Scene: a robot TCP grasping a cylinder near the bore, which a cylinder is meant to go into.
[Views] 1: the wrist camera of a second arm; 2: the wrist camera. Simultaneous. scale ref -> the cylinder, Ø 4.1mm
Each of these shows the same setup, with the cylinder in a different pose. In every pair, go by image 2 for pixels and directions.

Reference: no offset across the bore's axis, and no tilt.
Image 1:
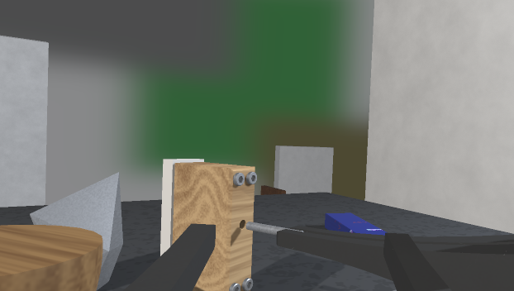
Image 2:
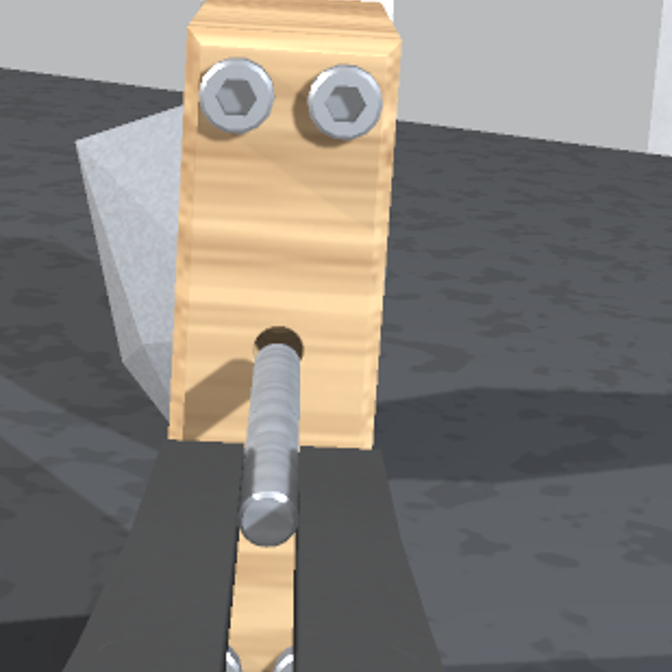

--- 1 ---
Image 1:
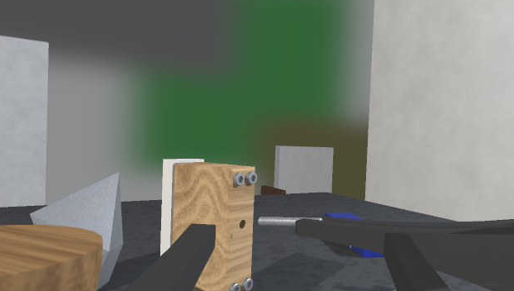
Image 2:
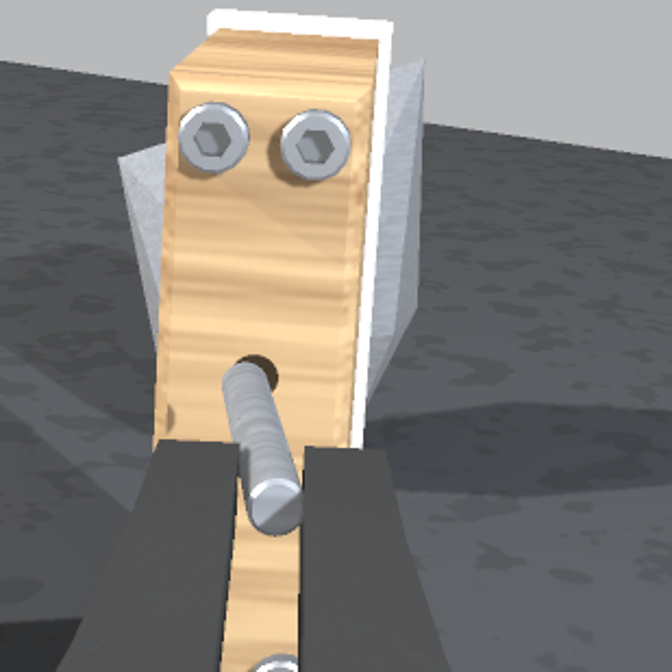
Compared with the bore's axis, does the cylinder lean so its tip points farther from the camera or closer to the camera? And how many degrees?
7° farther
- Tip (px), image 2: (244, 383)
